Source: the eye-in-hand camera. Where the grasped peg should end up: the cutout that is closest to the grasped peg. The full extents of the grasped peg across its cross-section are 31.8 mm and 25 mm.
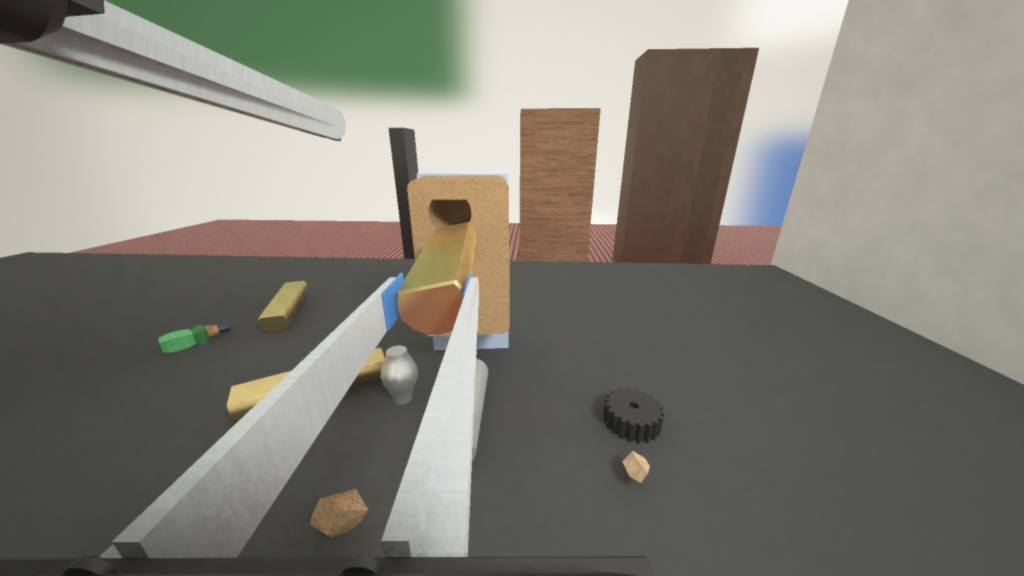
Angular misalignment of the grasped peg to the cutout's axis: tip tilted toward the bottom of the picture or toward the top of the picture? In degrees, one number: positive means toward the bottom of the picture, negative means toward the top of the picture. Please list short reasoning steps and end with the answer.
Tip at (455, 236)
50 mm back along its center line: (448, 255)
If it were straight, that would be at (448, 254)
The difference has a component of 0.9 px toward the bottom of the picture
At about 1.5 px/mm, that's 0.9 / 1.5 = 0.6 mm
Its tail end leans asin(0.6 / 50) = 1° that way, so its tip points toward the top of the picture
Final answer: -1
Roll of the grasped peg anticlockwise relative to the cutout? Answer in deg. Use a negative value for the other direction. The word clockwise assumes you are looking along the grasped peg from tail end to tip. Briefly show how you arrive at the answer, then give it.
Across its tip, its midline runs from (436, 239) to (473, 232)
Matched to the cutout, that would run from (436, 236) to (474, 235)
So it's rolled about 11° anticlockwise
Final answer: 11
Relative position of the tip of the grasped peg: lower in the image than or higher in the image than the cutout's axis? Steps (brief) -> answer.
Tip at (455, 236), cutout at (450, 213)
Gap along the axis ≈ 27.8 mm
Pushed straight in, it lands at (458, 228)
Its miss has a component of 15.7 px toward the bottom of the picture
Scale that way ≈ 1.19 px/mm
Offset = 15.7 / 1.19 = 13.2 mm
Final answer: Lower
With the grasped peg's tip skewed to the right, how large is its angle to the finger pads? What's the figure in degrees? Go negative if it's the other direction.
-4
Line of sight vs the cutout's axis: 11°
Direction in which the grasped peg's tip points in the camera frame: [-0.07, -0.38, 0.92]
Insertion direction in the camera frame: [-0.06, -0.37, 0.93]
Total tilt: 1°
